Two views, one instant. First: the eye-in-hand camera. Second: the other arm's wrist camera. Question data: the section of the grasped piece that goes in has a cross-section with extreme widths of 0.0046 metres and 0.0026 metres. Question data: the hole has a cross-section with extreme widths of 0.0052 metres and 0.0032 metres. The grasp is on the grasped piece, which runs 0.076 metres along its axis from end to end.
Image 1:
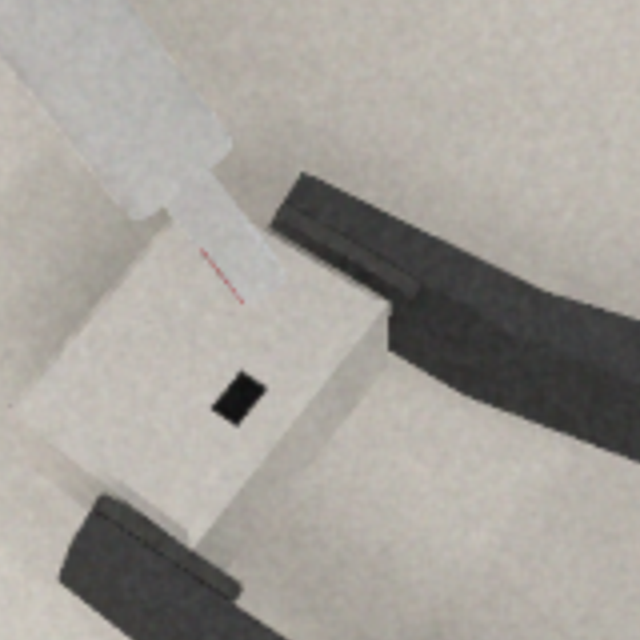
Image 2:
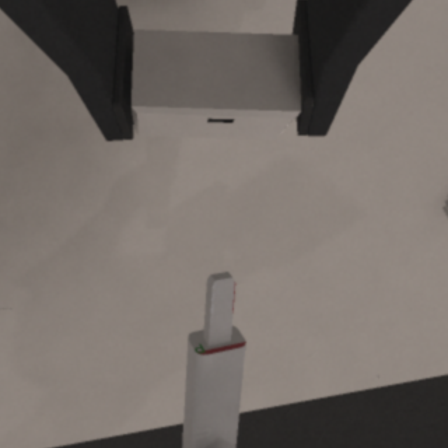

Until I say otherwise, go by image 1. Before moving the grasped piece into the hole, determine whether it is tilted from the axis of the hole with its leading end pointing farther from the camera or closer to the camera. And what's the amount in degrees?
24° closer
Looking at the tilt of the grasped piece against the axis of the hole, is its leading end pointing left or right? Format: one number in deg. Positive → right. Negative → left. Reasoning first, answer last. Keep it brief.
Leading end at [264, 289]
30 mm back along its center line: [67, 33]
If it were straight, that would be at [244, 102]
The difference has a component of 171.4 px left
At about 13.63 px/mm, that's 171.4 / 13.63 = 12.6 mm
Its tail end leans asin(12.6 / 30) = 25° that way, so its leading end points right
So: 25
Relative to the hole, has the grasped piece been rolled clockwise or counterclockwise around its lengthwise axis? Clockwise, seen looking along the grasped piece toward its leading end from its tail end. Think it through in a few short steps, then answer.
Across its leading end, its midline runs from [248, 302] to [280, 276]
Matched to the hole, that would run from [251, 304] to [276, 274]
So it's rolled about 19° clockwise
So: clockwise
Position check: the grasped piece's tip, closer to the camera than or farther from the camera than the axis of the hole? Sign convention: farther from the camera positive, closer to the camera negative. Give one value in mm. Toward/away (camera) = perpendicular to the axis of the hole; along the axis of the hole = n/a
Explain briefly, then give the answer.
Image 1: leading end at [264, 289], hole at [239, 398]
Image 2: leading end at [221, 276], hole at [220, 120]
Let g be the gap along the axis, d the offset away from image 1's camera, and s the offset to the right in image 1
s ≈ 3.4 mm
In image 1 it looks 8.7 mm out along the axis: 0.39 g + 0.92 d - 0.02 s = 8.7
In image 2 it looks 28.2 mm out along the axis: 0.97 g + 0.14 d - 0.19 s = 28.2
Solving: g = 30.2 mm, d = -3.3 mm
So: -3.3
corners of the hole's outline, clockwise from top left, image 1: [241, 369], [269, 388], [237, 427], [209, 408]
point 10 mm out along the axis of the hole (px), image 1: [233, 356]
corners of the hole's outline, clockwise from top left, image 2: [208, 118], [234, 119], [232, 123], [206, 122]
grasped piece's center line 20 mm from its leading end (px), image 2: [215, 362]
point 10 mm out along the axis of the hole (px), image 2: [220, 170]
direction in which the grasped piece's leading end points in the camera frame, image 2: [0.03, -0.91, -0.40]
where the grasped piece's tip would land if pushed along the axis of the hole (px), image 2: [223, 115]
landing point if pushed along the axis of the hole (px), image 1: [279, 427]
